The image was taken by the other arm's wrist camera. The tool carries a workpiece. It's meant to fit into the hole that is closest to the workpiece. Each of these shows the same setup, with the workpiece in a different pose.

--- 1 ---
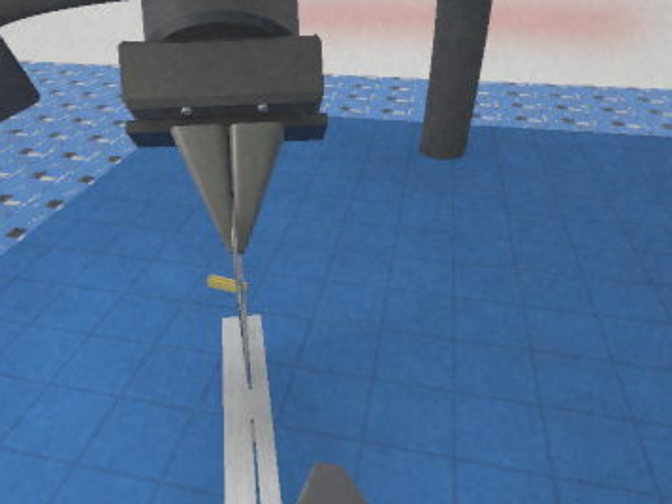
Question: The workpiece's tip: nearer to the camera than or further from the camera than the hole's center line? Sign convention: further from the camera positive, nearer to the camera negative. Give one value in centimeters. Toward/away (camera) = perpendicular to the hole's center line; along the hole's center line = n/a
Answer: 0.37
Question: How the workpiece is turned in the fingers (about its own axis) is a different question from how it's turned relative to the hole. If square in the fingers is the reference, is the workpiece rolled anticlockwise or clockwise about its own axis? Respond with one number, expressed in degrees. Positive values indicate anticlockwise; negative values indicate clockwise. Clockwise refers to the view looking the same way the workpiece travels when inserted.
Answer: 0
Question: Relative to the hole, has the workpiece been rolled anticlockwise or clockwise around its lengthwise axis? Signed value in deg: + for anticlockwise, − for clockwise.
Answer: -2
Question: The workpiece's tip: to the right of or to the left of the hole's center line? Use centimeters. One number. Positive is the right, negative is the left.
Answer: -0.01
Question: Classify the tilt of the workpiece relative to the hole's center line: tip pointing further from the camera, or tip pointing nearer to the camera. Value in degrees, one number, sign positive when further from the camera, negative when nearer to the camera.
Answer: 0
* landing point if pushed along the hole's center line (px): [247, 350]
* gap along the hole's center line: 0.03 cm

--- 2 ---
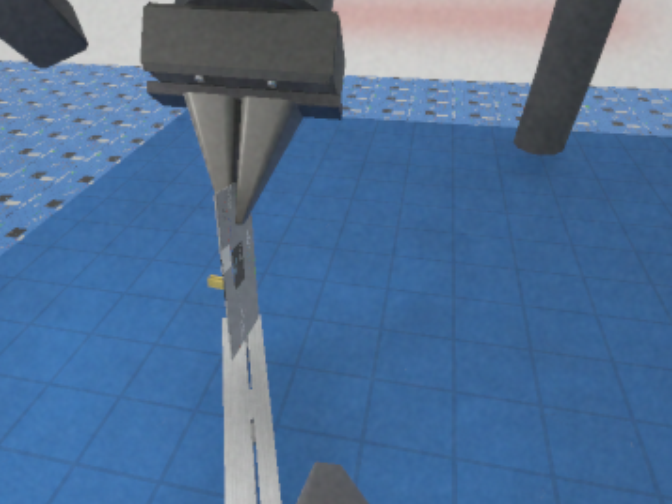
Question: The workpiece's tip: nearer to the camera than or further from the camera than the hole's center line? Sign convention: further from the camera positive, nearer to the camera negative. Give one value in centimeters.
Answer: 0.56
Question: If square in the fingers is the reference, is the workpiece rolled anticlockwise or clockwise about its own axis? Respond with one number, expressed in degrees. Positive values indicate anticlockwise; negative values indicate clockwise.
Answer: -1
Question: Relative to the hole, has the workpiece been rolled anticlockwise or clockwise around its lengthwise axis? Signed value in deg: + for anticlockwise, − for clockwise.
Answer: -18
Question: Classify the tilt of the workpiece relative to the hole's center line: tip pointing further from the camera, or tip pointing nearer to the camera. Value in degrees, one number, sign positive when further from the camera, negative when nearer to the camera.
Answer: -14
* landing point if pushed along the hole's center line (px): [247, 348]
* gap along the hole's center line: 0.86 cm

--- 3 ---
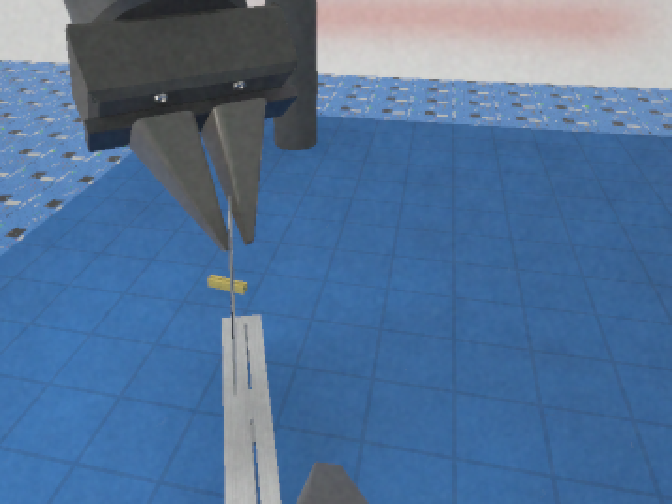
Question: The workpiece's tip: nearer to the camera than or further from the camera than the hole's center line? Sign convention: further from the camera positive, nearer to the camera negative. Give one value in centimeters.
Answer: -1.83
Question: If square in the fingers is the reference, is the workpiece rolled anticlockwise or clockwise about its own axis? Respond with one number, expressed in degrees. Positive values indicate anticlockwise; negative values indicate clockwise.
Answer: -23
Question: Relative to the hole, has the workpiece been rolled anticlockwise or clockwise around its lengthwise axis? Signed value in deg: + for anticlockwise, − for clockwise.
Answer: -1
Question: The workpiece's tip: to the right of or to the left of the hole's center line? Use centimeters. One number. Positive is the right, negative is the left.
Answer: -0.73
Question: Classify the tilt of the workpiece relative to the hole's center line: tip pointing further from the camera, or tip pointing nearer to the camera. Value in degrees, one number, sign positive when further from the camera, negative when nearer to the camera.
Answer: -6
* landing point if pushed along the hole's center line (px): [237, 378]
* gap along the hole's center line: 1.27 cm

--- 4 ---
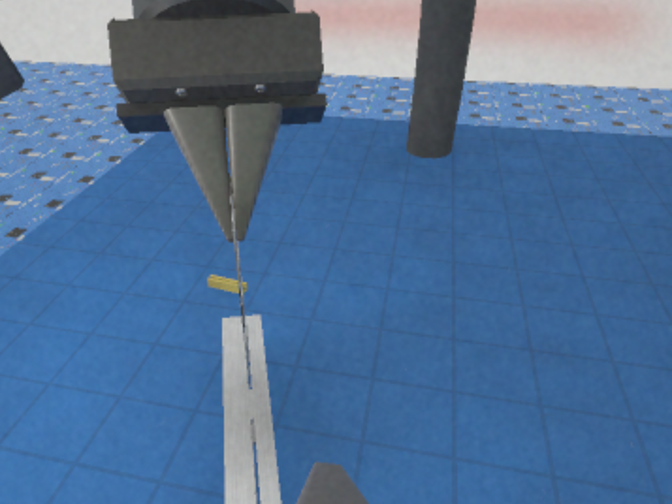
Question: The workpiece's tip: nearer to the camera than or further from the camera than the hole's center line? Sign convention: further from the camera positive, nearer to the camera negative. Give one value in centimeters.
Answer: 0.00
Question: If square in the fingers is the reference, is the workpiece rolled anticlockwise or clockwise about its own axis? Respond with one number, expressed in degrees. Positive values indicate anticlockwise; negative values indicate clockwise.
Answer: 0
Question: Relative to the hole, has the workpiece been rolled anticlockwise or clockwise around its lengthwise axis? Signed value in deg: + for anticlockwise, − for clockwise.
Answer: 0
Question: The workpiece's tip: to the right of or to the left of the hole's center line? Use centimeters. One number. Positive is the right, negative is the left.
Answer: 0.00
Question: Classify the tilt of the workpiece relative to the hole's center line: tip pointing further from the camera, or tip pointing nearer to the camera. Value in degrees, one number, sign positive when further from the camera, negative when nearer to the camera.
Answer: 0
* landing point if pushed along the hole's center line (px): [247, 354]
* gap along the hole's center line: 0.92 cm

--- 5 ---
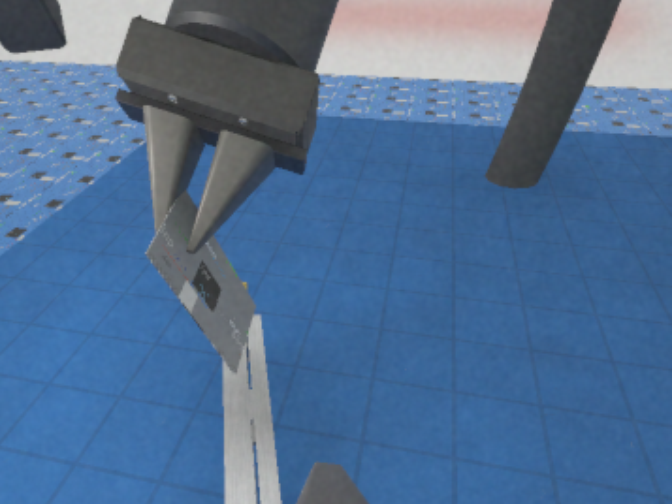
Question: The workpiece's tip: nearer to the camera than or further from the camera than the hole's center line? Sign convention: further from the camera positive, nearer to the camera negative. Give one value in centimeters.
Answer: 0.65
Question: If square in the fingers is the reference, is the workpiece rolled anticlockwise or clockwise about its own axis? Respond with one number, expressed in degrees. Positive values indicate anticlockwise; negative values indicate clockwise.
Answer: 7
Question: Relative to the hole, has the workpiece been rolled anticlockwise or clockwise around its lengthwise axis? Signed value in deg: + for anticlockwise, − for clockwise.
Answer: -17
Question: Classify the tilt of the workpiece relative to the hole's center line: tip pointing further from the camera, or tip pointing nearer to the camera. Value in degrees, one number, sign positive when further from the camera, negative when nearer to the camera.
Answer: 0
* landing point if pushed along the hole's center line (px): [246, 347]
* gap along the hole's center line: 0.67 cm

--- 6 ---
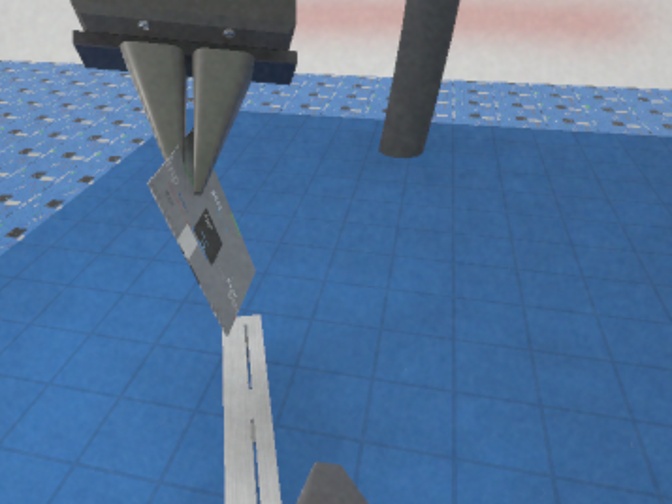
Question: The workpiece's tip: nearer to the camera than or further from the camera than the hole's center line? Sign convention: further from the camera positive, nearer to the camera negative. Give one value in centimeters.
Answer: 0.58
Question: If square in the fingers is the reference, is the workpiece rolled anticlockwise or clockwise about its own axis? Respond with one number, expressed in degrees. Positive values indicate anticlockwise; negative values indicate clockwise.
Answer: -20
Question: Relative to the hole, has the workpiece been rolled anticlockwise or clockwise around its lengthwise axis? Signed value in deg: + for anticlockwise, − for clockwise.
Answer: -20
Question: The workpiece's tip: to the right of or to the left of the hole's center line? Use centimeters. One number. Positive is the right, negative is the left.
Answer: 0.00
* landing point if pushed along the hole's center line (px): [246, 347]
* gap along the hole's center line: 3.38 cm
